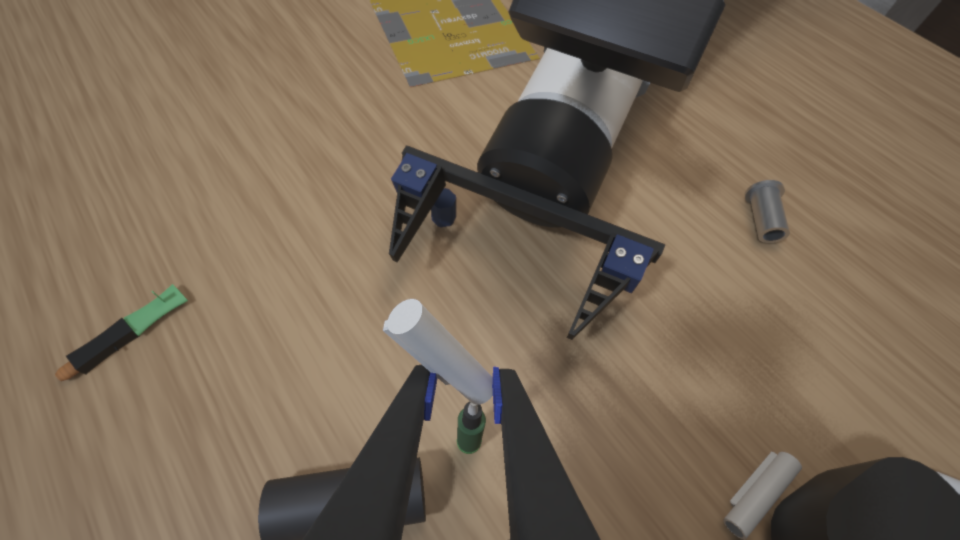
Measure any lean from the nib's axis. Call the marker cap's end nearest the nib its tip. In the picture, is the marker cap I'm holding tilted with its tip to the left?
No
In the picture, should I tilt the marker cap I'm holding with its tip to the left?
Yes
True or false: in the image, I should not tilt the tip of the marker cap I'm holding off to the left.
False
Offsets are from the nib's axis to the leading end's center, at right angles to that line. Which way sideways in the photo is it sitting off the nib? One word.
right
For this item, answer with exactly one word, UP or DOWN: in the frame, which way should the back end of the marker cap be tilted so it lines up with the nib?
DOWN
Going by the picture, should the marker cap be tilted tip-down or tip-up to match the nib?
tip-up
